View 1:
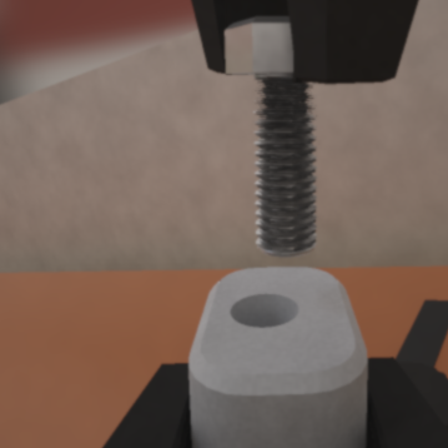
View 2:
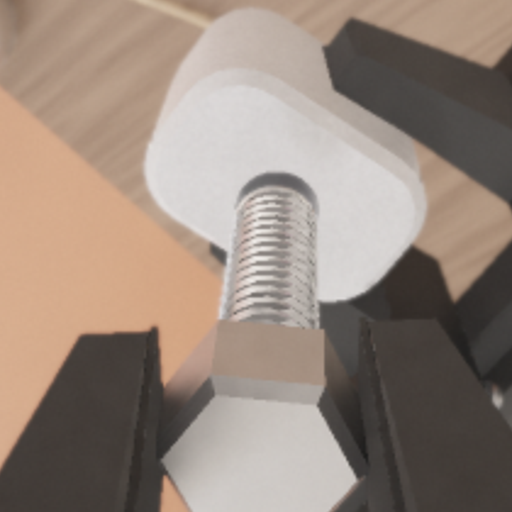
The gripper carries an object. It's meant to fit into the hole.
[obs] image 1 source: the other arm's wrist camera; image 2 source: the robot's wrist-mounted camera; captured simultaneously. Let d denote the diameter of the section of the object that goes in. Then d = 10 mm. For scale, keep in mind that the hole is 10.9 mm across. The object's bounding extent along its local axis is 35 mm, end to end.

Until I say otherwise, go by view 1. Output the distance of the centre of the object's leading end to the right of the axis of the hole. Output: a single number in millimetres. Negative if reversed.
4

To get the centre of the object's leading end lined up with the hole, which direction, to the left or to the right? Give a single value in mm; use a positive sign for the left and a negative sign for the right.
4

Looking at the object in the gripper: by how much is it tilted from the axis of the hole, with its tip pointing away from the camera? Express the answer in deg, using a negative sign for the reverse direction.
0

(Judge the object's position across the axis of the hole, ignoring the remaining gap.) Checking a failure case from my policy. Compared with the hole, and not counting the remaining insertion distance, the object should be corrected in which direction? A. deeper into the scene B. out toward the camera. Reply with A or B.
B

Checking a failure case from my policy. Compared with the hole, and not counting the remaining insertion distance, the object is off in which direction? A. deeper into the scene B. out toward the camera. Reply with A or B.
A

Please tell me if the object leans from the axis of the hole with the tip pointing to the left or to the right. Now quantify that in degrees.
0 degrees

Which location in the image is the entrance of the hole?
(264, 309)

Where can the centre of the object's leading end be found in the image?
(286, 246)

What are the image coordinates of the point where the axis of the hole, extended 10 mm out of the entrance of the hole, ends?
(263, 248)

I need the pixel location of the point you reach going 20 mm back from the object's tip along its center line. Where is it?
(285, 122)

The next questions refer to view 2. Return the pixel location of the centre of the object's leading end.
(275, 220)

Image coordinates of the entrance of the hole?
(277, 208)

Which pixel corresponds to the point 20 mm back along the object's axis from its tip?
(267, 339)

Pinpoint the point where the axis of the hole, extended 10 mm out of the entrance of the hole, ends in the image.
(274, 255)

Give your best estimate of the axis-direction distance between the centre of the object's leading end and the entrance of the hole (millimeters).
9

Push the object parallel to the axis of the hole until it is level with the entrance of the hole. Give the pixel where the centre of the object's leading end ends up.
(278, 179)

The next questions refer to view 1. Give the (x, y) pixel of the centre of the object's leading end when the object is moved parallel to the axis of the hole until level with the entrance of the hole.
(287, 301)
